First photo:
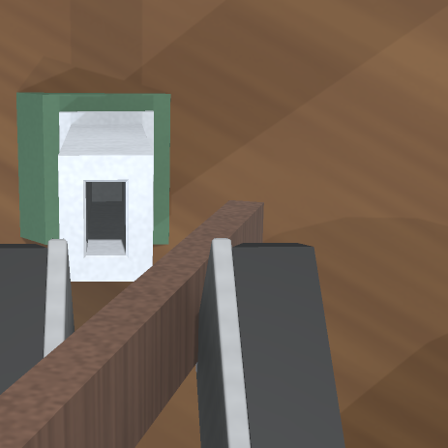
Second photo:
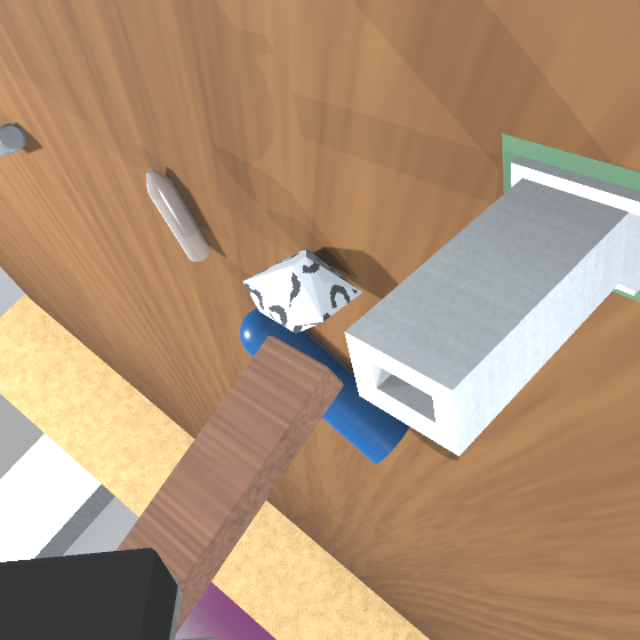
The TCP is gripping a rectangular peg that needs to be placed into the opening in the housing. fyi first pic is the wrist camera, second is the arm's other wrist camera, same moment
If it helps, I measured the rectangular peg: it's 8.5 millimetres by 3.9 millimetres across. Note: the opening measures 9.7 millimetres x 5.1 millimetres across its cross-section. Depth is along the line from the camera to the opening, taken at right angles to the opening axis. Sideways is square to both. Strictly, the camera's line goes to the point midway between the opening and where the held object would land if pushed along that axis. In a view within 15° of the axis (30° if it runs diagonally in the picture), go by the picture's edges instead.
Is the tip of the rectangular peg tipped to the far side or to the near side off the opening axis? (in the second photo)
near side

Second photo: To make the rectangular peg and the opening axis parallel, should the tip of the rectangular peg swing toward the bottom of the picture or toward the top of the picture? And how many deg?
13° down

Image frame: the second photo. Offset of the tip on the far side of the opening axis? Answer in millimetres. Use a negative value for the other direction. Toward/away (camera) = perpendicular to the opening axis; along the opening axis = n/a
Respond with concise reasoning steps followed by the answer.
The second photo: tip at (306, 358), opening at (401, 393)
The first photo: tip at (246, 236), opening at (105, 219)
Let g be the gap along the axis, d the offset away from the second photo's camera, and s the offset downward in the second photo
s ≈ -9.9 mm
In the second photo it looks 4.4 mm out along the axis: 0.9 g + 0.44 d + 0.03 s = 4.4
In the first photo it looks 16.2 mm across the axis (right is positive): -0.82 d - 0.58 s = 16.2
Solving: g = 11.5 mm, d = -12.8 mm
Final answer: -12.8

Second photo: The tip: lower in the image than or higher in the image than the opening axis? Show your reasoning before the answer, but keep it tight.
Tip at (306, 358), opening at (401, 393)
Gap along the axis ≈ 11.5 mm
Pushed straight in, it lands at (381, 294)
Its miss has a component of 86.3 px toward the top of the picture
Scale that way ≈ 8.72 px/mm
Offset = 86.3 / 8.72 = 9.9 mm
Final answer: higher
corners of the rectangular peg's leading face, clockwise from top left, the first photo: (230, 199), (264, 201), (261, 273), (228, 270)
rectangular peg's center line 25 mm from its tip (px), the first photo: (185, 303)
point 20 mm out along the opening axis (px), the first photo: (105, 259)
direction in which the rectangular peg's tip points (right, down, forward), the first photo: [0.37, -0.23, 0.90]
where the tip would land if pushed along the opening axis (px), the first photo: (232, 216)

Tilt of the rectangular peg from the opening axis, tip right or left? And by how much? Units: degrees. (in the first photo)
21° right

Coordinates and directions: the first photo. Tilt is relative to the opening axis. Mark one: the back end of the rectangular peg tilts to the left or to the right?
left
